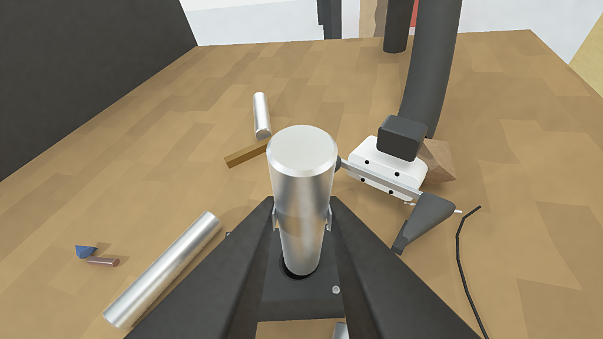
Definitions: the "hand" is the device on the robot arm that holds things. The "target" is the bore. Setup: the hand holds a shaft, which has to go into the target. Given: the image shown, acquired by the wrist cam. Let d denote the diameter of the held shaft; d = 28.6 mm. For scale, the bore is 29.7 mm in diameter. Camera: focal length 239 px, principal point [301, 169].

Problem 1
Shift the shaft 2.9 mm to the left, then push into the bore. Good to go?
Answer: No. Tilt the shaft's top 5.7° to the left and 7.3° further from the camera, pivoting on its lower end. Then make that move, and guide it straight in.
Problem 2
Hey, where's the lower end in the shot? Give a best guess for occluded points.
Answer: [301, 257]
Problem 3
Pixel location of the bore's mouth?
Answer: [298, 260]
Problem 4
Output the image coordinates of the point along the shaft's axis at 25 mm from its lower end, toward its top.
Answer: [301, 246]
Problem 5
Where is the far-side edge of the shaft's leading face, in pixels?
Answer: [297, 243]
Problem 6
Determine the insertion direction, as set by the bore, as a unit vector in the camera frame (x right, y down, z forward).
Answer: [0.13, 0.69, 0.71]
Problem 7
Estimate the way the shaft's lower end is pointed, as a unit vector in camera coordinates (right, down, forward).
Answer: [0.00, 0.63, 0.78]
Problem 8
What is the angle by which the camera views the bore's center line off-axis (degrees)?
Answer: 24.7
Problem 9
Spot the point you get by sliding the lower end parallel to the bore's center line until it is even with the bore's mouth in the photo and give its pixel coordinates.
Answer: [302, 259]
